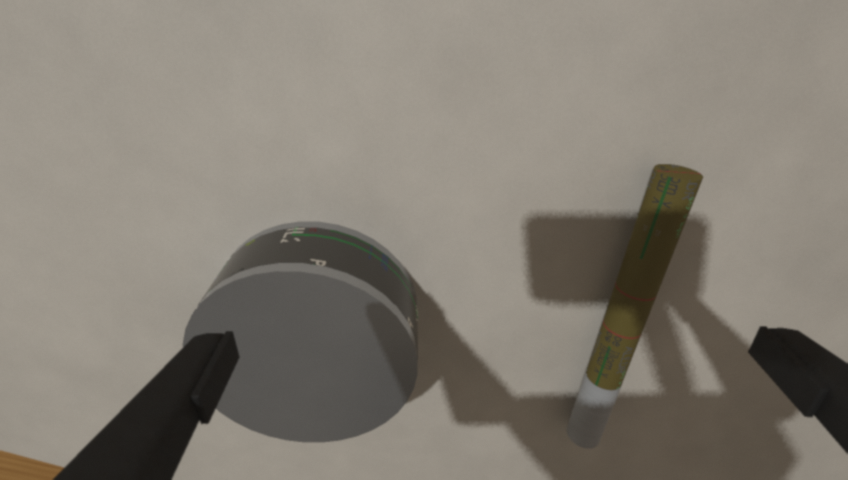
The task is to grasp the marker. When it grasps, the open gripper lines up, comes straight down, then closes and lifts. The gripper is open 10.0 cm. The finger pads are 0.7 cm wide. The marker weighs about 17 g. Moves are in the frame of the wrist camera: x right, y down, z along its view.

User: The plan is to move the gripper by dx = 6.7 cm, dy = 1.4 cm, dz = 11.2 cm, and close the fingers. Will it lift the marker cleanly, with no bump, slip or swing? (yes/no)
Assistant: yes

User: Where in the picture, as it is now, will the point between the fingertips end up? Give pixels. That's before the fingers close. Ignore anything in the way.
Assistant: (610, 316)

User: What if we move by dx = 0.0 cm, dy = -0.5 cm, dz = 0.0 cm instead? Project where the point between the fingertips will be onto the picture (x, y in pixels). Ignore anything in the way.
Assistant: (496, 314)
